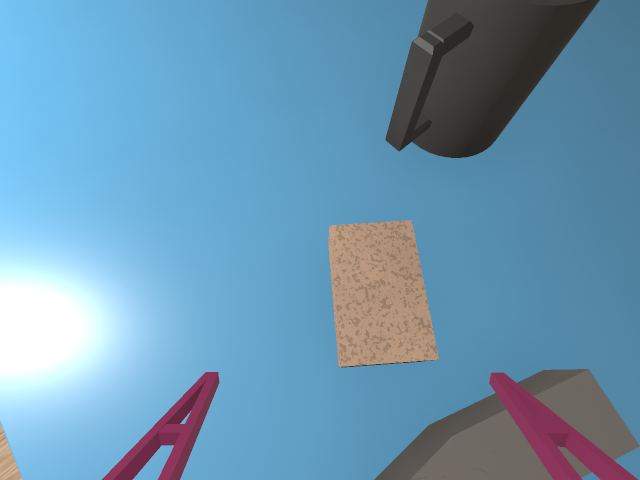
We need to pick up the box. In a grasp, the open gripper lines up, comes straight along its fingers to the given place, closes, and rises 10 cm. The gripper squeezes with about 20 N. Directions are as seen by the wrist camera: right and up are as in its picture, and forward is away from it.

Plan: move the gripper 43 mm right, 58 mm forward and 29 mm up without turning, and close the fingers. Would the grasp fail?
Yes

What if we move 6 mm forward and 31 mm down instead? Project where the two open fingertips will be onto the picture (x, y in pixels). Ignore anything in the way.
(224, 465) and (481, 465)

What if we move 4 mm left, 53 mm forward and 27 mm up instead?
(245, 271) and (422, 271)

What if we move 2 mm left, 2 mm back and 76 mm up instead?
(209, 127) and (485, 126)

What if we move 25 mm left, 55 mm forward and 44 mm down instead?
(202, 421) and (376, 422)

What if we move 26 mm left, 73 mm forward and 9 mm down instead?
(213, 335) and (369, 336)

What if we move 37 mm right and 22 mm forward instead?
(336, 352) and (558, 352)

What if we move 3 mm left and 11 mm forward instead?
(220, 364) and (465, 364)

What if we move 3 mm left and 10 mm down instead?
(210, 409) and (481, 410)
